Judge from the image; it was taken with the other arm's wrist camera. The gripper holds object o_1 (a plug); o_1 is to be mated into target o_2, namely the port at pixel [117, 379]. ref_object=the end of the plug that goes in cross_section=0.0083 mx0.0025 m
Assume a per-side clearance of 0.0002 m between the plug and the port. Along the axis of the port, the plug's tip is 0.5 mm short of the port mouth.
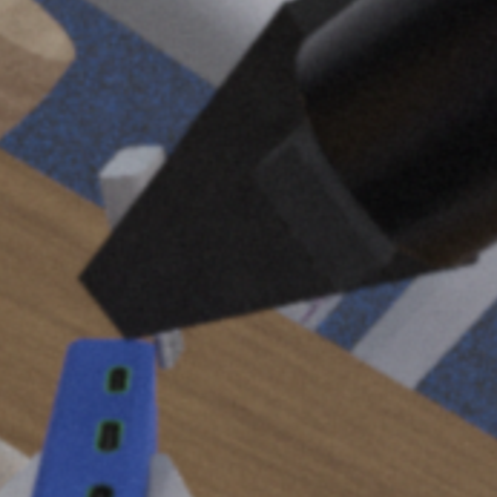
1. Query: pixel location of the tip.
(171, 357)
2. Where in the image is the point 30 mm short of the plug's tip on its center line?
(135, 183)
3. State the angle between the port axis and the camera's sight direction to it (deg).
62.1°
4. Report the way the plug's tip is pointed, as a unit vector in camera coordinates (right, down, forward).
[0.18, 0.90, 0.39]
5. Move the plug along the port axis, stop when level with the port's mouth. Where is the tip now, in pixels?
(171, 360)
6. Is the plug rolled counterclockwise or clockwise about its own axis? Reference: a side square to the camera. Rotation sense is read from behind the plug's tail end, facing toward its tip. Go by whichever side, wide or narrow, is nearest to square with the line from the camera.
Clockwise
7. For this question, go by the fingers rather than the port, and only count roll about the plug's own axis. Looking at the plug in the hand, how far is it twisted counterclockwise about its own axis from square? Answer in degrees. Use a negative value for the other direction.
9.2
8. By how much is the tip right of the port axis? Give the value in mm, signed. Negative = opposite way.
8.6
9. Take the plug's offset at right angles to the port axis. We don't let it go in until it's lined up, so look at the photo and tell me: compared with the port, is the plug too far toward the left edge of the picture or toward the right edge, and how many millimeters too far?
Toward the right edge, 8.6 mm
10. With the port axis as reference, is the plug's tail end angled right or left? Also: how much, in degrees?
Left, 10.2°
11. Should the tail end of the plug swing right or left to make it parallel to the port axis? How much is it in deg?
Right, 10.2°
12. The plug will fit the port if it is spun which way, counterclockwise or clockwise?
counterclockwise
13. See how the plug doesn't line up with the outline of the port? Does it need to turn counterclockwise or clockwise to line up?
counterclockwise
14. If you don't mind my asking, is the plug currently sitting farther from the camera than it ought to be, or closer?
farther
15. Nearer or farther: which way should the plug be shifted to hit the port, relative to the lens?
Nearer
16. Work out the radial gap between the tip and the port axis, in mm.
10.7 mm
